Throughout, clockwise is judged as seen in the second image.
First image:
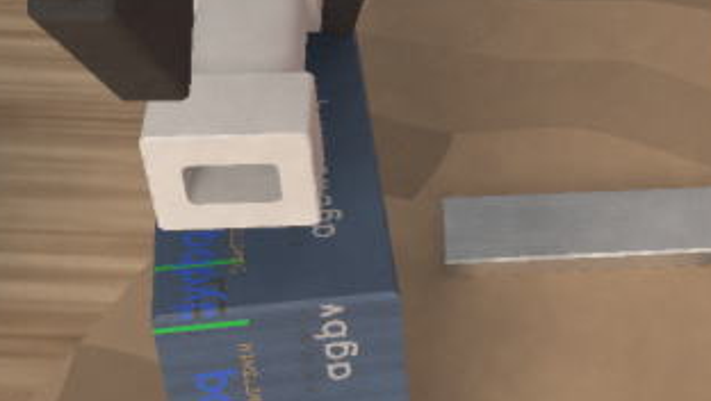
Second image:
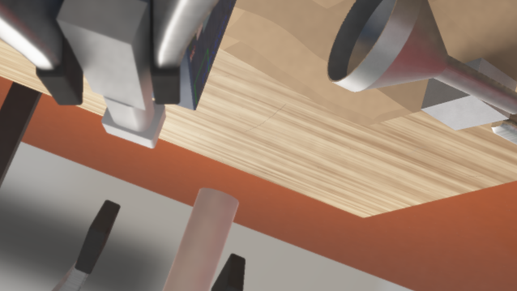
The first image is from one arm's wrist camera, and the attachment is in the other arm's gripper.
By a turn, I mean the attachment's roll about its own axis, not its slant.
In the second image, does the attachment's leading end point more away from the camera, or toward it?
away

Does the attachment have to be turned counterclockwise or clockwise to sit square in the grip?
counterclockwise

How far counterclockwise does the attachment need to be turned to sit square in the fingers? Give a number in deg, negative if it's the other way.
20
